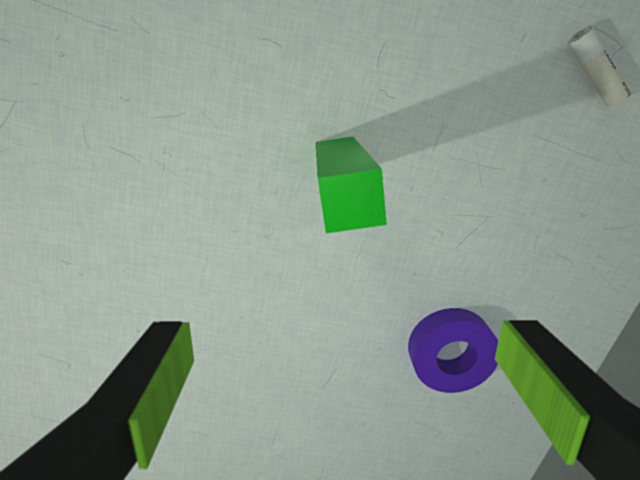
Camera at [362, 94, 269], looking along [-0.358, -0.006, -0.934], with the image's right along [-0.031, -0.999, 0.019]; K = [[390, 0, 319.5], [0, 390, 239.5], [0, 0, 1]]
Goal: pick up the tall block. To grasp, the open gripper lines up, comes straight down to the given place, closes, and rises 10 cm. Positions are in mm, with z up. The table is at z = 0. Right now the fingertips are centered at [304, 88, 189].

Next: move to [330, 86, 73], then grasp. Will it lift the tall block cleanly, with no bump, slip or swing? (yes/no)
yes

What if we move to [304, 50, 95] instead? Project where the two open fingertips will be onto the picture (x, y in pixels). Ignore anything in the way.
[331, 218] and [489, 218]

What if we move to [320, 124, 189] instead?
[23, 288] and [351, 288]

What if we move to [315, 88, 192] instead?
[182, 309] and [508, 308]

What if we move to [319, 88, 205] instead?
[157, 325] and [544, 324]

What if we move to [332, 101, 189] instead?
[115, 236] and [457, 236]

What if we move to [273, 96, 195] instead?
[171, 459] and [462, 455]
